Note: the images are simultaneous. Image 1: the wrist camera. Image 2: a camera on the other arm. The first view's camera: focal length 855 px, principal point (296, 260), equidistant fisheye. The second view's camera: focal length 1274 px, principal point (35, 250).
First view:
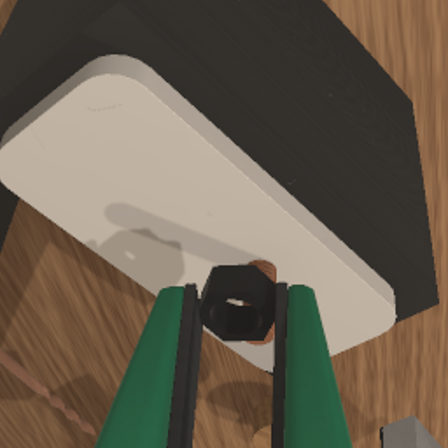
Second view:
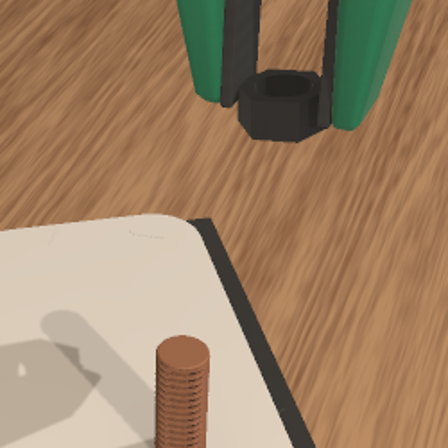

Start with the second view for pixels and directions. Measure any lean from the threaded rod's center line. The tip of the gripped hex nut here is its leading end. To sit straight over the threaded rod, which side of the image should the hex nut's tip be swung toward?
Left
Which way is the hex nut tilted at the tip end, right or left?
Right
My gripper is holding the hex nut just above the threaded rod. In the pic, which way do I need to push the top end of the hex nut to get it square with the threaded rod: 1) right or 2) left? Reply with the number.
1
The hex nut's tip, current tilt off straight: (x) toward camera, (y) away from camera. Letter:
x
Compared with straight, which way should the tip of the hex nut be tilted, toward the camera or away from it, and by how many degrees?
Away from the camera, 5°
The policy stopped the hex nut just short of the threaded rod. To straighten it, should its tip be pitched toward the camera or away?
Its tip should be pitched away from the camera.
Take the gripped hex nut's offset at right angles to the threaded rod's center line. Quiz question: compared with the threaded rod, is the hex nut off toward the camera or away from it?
Away from it
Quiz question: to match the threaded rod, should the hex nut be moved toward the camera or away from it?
Toward it
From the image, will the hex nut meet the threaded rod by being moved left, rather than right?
Yes
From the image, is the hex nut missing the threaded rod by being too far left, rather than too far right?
No
